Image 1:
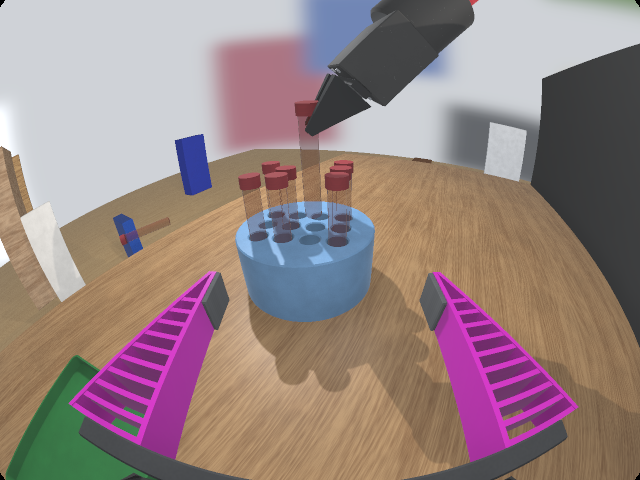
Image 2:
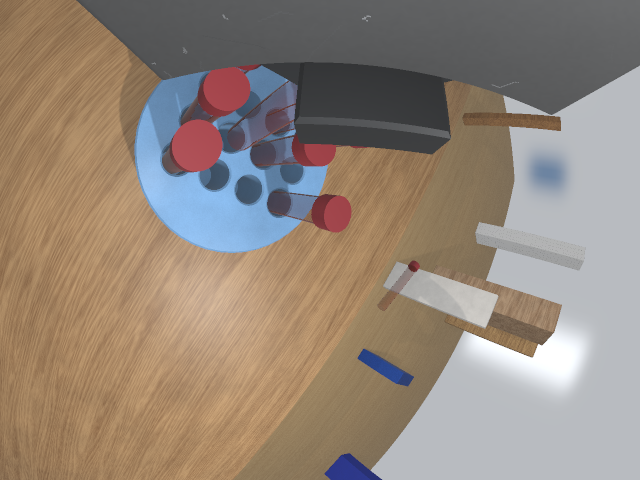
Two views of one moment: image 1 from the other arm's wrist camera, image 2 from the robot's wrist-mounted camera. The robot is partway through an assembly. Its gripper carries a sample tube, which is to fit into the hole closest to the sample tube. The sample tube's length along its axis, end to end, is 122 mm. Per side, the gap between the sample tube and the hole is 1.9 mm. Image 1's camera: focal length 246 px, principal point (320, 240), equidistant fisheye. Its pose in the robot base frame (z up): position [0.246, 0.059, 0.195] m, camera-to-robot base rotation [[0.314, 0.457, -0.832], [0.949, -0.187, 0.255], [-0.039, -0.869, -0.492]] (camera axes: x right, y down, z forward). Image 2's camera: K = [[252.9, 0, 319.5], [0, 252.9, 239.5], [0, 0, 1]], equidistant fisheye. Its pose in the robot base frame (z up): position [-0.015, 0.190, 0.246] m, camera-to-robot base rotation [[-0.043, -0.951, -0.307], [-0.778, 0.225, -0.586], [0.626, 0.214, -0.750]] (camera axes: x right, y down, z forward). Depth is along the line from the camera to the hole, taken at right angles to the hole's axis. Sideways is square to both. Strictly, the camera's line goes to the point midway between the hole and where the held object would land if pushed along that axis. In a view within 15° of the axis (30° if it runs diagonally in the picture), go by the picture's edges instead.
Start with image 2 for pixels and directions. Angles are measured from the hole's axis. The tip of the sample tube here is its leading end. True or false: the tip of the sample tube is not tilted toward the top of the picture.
True
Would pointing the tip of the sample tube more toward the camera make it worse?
Yes
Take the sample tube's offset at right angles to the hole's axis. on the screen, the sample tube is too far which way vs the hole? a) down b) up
a
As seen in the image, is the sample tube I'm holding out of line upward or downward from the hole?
downward
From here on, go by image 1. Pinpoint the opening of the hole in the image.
(315, 226)
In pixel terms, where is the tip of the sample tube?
(313, 214)
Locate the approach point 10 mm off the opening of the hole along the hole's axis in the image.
(315, 218)
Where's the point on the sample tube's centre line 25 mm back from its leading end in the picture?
(312, 194)
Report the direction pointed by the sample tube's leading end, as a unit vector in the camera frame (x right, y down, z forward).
[0.04, 0.77, 0.64]
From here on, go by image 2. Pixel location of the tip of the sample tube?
(239, 138)
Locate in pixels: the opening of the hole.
(231, 137)
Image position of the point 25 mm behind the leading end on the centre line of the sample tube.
(256, 125)
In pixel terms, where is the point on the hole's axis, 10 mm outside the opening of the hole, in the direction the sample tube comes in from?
(236, 134)
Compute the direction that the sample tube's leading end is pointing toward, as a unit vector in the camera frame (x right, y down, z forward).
[-0.65, -0.04, 0.76]
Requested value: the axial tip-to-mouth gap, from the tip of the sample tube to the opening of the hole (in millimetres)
14
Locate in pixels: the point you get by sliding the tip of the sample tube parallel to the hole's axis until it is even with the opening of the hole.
(232, 140)
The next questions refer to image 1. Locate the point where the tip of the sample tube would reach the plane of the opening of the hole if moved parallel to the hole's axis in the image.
(314, 225)
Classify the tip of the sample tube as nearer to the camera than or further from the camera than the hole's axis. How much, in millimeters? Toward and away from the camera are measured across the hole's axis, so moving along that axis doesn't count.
2 mm further
